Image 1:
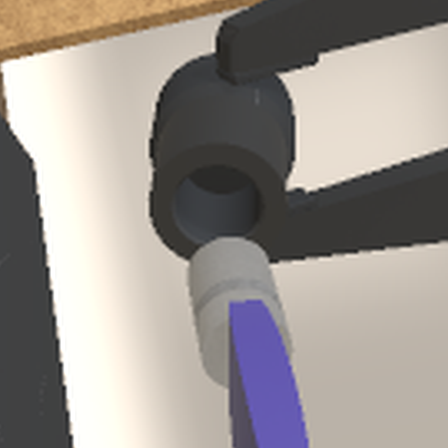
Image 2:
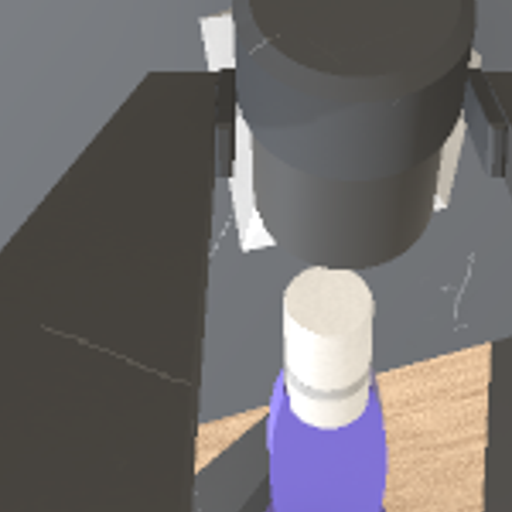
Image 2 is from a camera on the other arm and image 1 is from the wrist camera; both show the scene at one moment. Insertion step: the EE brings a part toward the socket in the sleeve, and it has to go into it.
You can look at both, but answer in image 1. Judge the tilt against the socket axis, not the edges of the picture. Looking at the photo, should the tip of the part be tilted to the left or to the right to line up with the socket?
To the right.
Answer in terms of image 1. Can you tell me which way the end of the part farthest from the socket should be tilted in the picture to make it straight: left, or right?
Left
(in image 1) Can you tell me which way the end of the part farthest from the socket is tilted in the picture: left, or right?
Right
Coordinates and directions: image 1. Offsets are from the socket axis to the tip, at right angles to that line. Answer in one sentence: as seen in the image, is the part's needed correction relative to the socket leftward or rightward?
Its needed correction is leftward.
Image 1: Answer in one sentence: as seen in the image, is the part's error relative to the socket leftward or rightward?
Its error is rightward.
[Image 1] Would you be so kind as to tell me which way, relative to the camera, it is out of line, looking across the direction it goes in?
Toward the camera
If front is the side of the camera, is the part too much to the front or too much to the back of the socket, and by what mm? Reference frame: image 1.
Too much to the front, 1.7 mm.
